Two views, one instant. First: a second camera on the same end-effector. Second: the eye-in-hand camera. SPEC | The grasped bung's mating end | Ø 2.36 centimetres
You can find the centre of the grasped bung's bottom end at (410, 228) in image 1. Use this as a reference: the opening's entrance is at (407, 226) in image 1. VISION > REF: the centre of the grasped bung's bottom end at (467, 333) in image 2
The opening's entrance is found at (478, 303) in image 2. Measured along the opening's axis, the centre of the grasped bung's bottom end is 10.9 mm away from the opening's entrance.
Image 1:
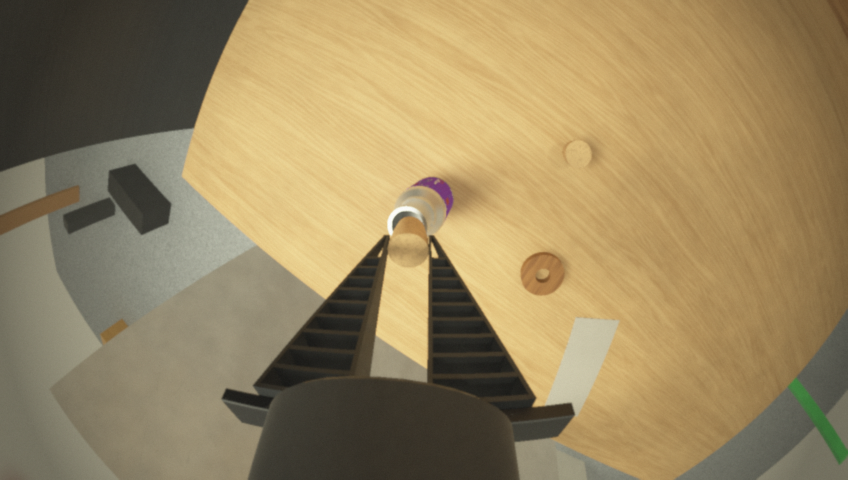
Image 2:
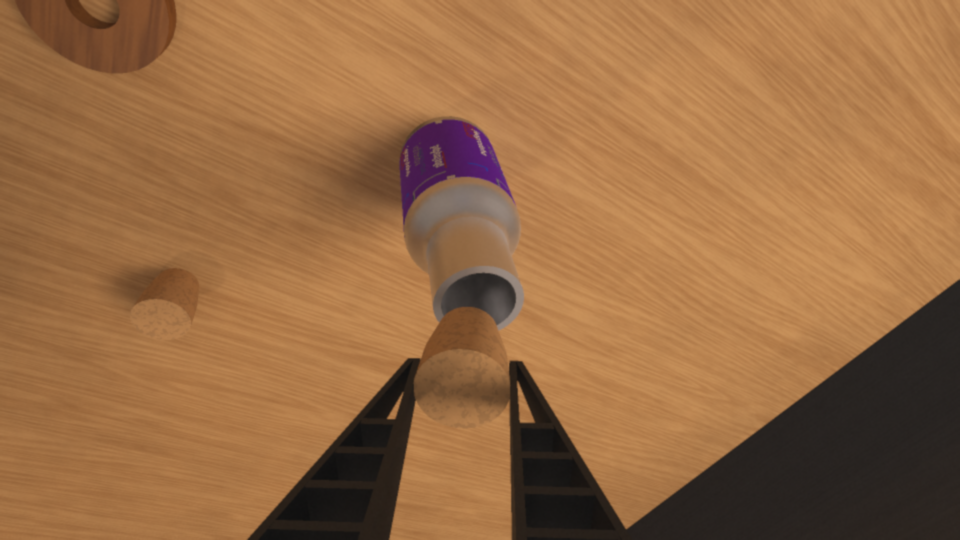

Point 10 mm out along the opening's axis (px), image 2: (483, 324)
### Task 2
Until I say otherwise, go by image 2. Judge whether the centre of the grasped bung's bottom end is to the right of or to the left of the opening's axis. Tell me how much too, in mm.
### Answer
Left, 5.3 mm
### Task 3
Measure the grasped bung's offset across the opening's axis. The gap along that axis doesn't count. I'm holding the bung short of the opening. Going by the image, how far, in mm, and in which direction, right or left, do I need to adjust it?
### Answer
5.3 mm, right
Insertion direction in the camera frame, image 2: [-0.15, -0.59, 0.79]
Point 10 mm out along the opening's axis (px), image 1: (403, 230)
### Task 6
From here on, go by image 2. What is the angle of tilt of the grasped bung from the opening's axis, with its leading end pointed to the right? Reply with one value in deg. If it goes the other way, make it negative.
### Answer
8
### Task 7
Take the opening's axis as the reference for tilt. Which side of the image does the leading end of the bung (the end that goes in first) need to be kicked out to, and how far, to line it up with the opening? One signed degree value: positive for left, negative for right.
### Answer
8°
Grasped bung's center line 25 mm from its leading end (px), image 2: (462, 384)
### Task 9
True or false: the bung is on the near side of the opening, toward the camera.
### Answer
False
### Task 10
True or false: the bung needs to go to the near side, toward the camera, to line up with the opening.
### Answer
True
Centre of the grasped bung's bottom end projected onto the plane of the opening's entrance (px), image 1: (414, 224)
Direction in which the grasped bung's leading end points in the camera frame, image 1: [0.01, -0.56, 0.83]
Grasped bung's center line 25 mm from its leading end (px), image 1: (408, 248)
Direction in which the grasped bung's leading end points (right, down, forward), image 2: [0.03, -0.42, 0.91]
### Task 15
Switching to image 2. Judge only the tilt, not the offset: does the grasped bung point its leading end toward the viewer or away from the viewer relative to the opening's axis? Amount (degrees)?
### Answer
Away, 14 degrees
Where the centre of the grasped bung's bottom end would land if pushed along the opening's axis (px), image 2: (463, 309)
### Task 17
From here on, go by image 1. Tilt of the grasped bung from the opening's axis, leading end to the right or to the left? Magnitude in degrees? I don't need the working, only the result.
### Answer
Left, 10 degrees
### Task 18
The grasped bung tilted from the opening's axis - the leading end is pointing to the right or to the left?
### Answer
Left
